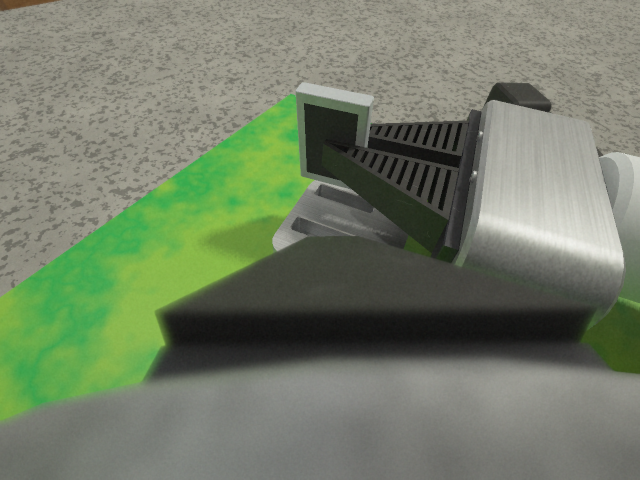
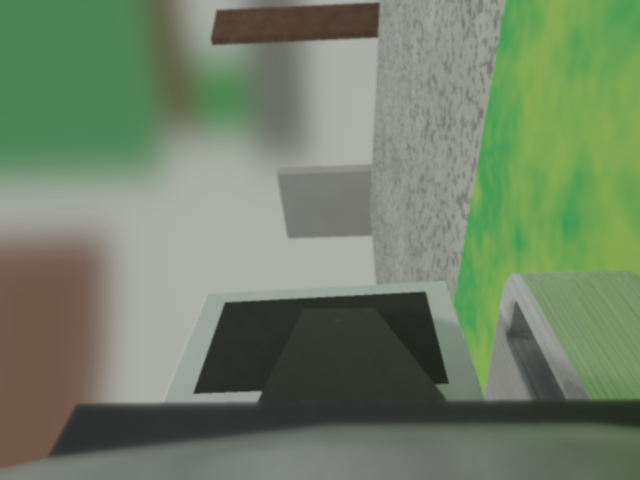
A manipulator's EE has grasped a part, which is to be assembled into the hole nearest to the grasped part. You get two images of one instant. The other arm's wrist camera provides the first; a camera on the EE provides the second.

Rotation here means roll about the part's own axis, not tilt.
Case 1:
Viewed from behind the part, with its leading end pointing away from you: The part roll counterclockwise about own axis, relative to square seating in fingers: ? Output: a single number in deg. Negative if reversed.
1
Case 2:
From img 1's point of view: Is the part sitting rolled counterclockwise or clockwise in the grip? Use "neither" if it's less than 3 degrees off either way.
neither
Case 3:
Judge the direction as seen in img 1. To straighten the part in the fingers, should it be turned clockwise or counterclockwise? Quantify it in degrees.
1 degree clockwise
